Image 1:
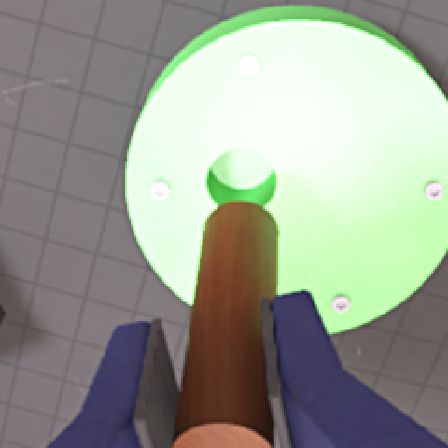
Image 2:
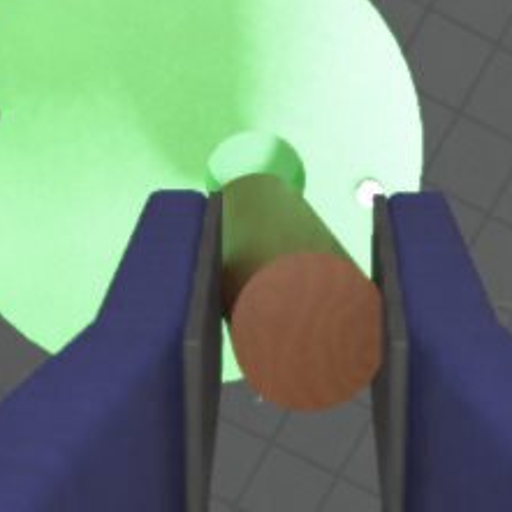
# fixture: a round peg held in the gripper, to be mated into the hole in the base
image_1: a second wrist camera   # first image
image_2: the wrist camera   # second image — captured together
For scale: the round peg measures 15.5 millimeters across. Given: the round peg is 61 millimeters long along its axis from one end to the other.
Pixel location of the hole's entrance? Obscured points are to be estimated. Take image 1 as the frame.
[241, 182]

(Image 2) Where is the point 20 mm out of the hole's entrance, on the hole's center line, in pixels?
[257, 219]

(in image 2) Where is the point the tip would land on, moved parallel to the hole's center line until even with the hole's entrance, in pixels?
[255, 175]

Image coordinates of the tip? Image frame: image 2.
[258, 227]

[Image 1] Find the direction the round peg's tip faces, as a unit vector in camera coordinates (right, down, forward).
[0.06, -0.48, 0.88]

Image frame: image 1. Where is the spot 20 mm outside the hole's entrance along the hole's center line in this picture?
[240, 217]

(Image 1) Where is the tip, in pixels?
[240, 233]

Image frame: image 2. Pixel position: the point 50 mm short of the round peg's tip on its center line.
[297, 306]

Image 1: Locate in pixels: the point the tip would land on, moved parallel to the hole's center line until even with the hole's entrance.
[242, 185]

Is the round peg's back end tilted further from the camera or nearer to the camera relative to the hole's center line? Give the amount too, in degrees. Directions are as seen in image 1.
Further, 10°

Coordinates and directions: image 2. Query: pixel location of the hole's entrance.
[255, 179]
